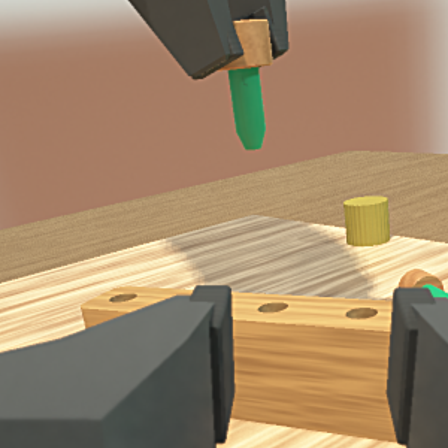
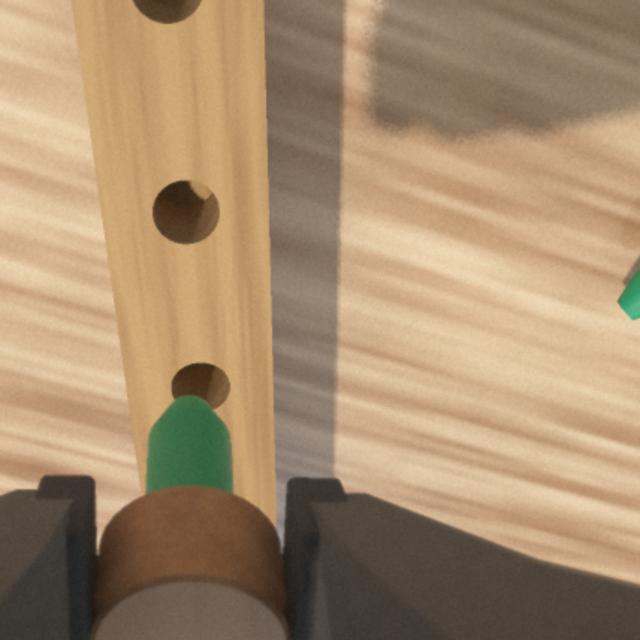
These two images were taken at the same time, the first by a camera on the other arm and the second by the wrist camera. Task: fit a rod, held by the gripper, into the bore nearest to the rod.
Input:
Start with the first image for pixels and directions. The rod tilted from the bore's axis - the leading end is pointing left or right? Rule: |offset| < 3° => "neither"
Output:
neither

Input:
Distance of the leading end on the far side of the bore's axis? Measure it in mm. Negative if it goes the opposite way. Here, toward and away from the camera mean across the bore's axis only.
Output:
0.1

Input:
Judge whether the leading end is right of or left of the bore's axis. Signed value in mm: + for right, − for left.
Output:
0.2
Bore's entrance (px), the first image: (272, 307)
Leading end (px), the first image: (253, 148)
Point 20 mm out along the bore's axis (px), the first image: (266, 254)
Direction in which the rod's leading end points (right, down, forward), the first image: [0.10, 0.93, 0.36]
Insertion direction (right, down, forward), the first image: [0.10, 0.93, 0.36]
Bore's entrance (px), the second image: (186, 212)
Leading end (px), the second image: (189, 413)
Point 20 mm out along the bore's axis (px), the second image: (186, 271)
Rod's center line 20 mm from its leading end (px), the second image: (189, 519)
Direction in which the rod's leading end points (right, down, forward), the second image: [-0.01, -0.67, 0.74]
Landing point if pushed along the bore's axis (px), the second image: (187, 213)
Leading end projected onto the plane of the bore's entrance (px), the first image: (273, 307)
